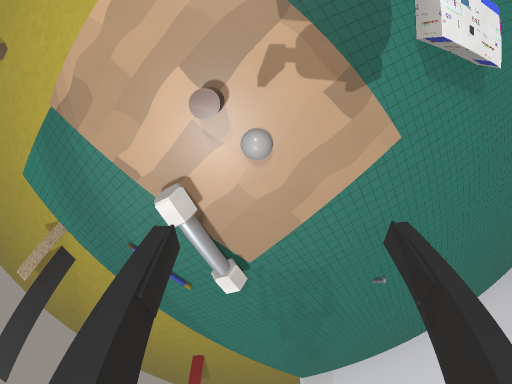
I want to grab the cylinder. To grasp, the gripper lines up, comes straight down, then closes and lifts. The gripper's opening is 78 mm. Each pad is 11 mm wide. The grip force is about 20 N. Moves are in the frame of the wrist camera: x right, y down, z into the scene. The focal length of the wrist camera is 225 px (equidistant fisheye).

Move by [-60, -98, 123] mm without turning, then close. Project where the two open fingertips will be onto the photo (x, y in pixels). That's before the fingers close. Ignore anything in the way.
[166, 108] and [245, 103]

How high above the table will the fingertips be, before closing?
22 mm

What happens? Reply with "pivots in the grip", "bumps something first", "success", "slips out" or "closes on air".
success

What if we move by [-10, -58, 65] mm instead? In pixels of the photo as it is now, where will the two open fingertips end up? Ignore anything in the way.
[198, 128] and [317, 127]

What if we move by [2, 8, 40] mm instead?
[207, 237] and [350, 234]

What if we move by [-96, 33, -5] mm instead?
[28, 280] and [136, 315]

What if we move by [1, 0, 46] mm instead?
[207, 220] and [345, 218]

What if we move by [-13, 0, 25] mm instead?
[169, 225] and [334, 224]

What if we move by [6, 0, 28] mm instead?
[209, 225] and [367, 222]

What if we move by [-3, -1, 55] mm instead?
[204, 216] and [334, 215]

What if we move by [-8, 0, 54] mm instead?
[195, 218] and [326, 217]
